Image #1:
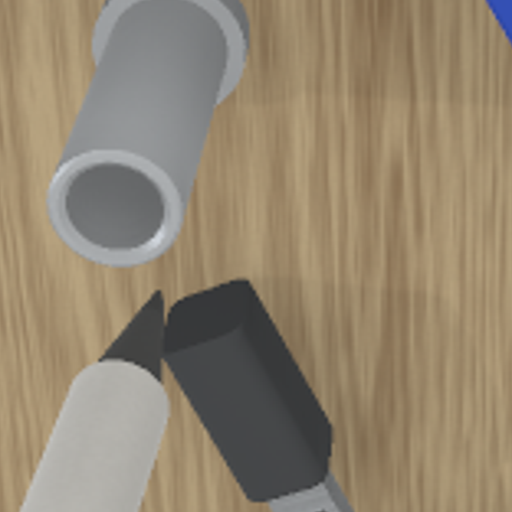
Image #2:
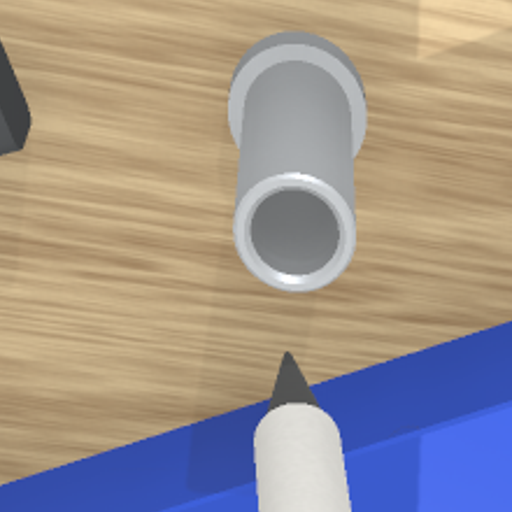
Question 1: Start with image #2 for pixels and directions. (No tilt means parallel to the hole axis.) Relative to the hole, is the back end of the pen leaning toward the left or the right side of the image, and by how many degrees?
Toward the right side, 3.7 degrees
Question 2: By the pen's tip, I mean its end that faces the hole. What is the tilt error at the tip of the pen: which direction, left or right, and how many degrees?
Left, 3.7°
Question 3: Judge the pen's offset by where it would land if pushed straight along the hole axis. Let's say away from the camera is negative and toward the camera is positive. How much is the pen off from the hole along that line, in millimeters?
-6.9 mm
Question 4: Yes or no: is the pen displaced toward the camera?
No
